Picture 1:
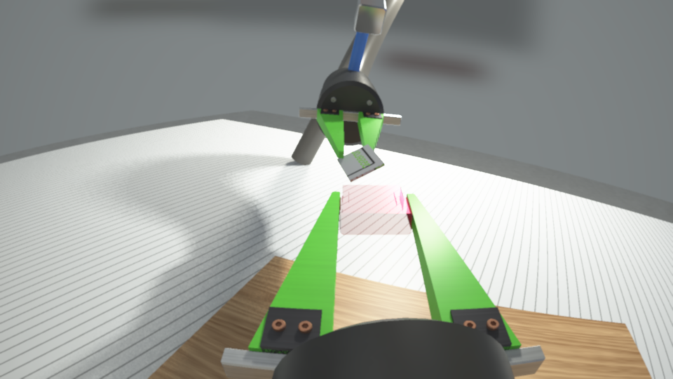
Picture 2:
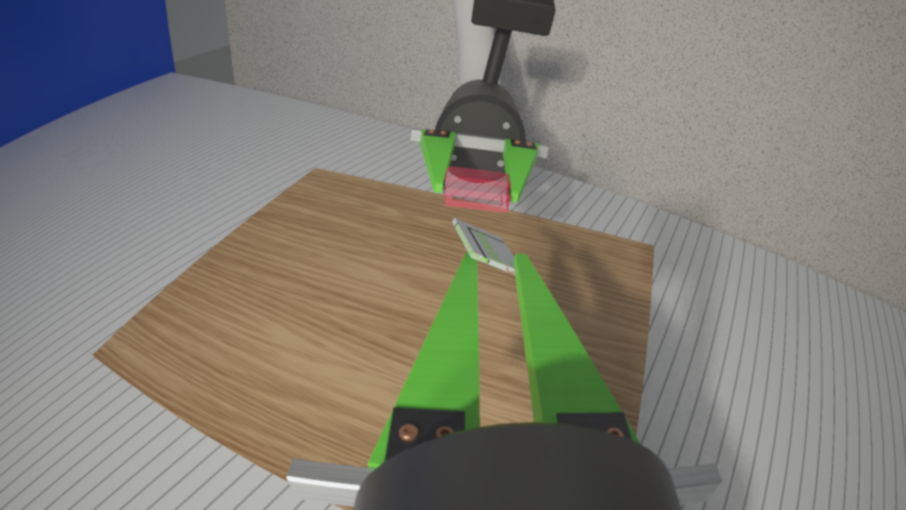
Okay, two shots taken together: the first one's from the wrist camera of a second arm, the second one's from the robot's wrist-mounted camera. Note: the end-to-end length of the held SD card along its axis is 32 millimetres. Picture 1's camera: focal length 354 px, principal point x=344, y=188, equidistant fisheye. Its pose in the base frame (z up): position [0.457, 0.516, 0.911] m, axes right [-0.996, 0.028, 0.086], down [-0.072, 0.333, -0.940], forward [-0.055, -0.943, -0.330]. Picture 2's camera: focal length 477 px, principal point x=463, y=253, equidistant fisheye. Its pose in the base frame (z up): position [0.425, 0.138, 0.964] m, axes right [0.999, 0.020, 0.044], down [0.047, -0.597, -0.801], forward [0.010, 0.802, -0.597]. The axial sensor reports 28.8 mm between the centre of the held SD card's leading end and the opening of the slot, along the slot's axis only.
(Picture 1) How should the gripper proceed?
Tilt the held SD card's back end 14 degrees to the right and 4 degrees further from the camera, pivoting on its leading end. Turn it 23 degrees anticlockwise, as seen from its back end. Move the held SD card 2.4 mm nearer to the camera. Then push it straight in.
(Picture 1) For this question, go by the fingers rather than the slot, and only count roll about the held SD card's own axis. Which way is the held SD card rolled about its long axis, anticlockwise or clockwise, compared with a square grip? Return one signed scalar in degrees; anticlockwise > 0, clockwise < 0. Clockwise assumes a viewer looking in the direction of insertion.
-27
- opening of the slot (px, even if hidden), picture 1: x=371, y=192
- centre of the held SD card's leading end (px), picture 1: x=367, y=172
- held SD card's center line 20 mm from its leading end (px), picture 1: x=357, y=159
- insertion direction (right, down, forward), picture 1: [0.01, 0.48, -0.88]
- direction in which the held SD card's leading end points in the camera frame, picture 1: [0.27, 0.47, -0.84]
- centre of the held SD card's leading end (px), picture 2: x=477, y=229
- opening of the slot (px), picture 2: x=477, y=200
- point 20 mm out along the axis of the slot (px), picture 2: x=478, y=216
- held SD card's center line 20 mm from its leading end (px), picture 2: x=490, y=251
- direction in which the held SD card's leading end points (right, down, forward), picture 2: [-0.24, -0.47, 0.85]
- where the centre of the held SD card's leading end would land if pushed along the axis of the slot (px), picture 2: x=476, y=205
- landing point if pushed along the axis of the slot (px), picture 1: x=371, y=196
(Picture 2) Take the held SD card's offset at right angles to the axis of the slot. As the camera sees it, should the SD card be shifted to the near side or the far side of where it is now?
the near side
